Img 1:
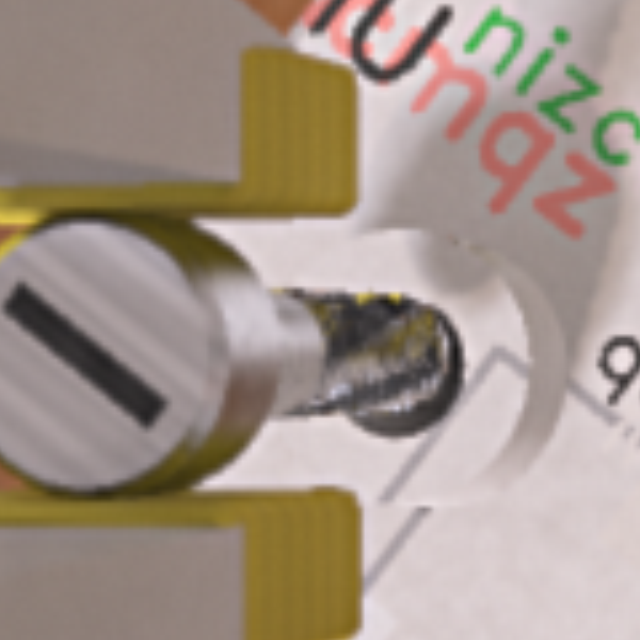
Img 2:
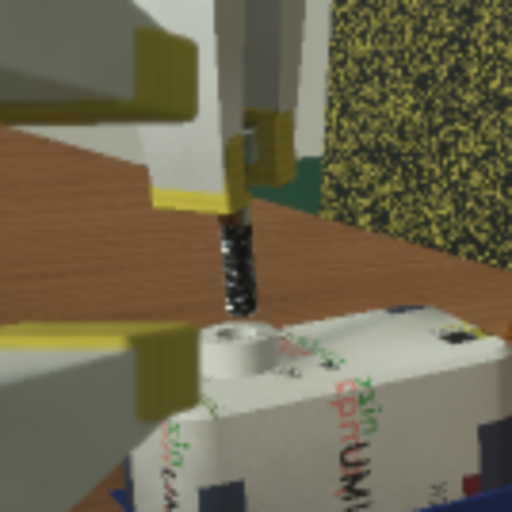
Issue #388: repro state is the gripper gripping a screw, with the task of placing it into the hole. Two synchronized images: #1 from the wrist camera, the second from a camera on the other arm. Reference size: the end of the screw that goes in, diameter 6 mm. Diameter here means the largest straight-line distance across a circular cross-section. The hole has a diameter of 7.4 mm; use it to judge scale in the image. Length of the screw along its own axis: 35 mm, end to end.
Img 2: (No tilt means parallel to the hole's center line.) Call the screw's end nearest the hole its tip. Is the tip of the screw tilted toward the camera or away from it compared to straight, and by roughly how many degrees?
Away from the camera, 4.3°

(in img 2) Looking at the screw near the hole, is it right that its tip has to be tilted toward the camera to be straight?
Yes

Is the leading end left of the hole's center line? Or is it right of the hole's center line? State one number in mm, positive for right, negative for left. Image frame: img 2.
1.4

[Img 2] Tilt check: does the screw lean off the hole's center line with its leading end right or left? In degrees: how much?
right, 1.2 degrees
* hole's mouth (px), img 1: (396, 366)
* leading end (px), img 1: (394, 352)
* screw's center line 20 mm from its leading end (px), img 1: (237, 353)
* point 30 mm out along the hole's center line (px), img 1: (137, 318)
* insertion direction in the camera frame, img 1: [0.19, 0.09, 0.98]
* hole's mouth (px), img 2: (236, 333)
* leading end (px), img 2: (242, 312)
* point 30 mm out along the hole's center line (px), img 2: (226, 172)
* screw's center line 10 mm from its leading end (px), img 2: (238, 260)
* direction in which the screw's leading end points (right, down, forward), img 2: [0.03, 0.96, 0.28]
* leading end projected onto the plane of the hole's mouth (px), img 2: (244, 333)
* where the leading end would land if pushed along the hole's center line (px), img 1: (421, 357)
